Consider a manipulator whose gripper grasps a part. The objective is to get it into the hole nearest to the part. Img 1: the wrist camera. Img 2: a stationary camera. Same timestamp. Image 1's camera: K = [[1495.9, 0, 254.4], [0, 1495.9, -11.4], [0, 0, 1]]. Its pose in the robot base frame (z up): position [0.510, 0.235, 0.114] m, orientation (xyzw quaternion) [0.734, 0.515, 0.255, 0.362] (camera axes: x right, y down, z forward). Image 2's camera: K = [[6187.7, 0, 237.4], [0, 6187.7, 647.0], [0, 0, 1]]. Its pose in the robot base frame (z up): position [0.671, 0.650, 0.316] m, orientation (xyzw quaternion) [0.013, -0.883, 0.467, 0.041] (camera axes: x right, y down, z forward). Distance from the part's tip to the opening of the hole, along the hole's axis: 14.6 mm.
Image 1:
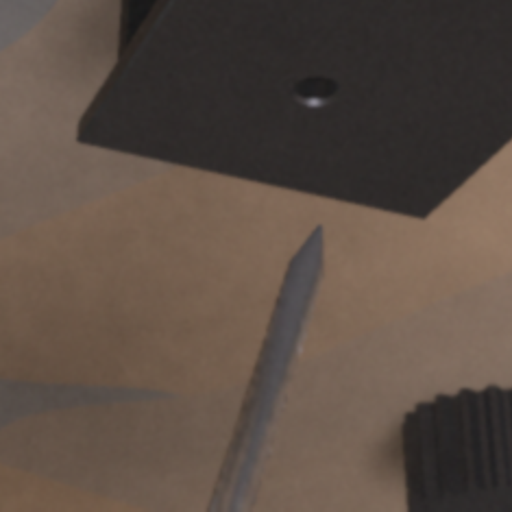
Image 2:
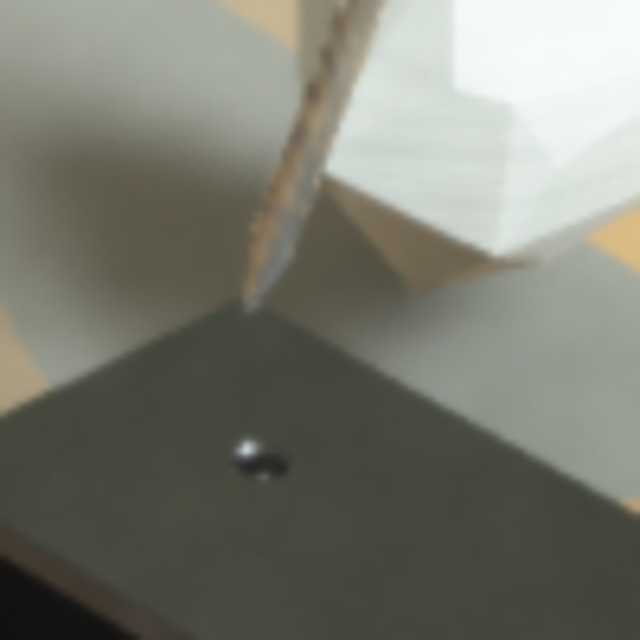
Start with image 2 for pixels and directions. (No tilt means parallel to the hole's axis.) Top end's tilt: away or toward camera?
away

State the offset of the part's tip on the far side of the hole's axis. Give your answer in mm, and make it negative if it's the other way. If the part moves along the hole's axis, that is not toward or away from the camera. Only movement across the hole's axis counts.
0.6

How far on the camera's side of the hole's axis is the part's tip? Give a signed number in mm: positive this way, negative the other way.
-0.6

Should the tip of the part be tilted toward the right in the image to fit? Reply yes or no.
yes

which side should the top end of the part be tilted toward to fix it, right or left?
left
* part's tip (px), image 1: [320, 226]
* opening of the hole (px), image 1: [315, 91]
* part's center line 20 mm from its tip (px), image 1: [267, 391]
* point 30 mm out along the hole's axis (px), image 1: [324, 359]
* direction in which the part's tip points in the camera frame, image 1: [0.27, -0.64, 0.71]
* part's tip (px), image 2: [246, 311]
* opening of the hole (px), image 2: [261, 461]
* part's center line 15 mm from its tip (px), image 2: [306, 154]
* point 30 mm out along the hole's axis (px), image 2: [292, 162]
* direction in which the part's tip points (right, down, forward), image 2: [-0.33, 0.87, 0.35]
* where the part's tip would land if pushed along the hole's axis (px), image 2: [232, 455]
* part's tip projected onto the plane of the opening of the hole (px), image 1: [316, 105]
